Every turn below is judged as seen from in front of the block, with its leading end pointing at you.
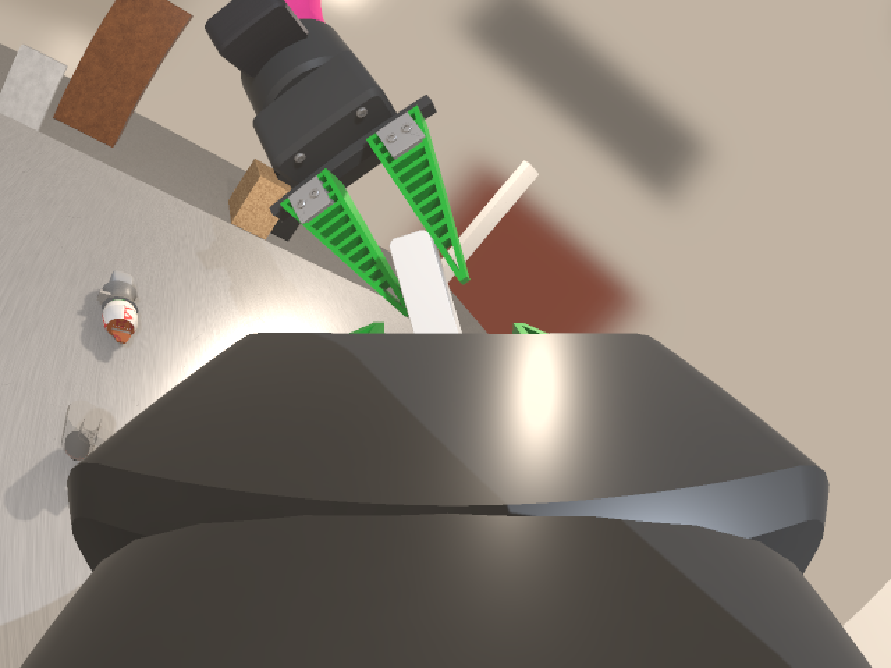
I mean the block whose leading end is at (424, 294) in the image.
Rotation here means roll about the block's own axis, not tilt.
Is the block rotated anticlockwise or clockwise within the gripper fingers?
clockwise
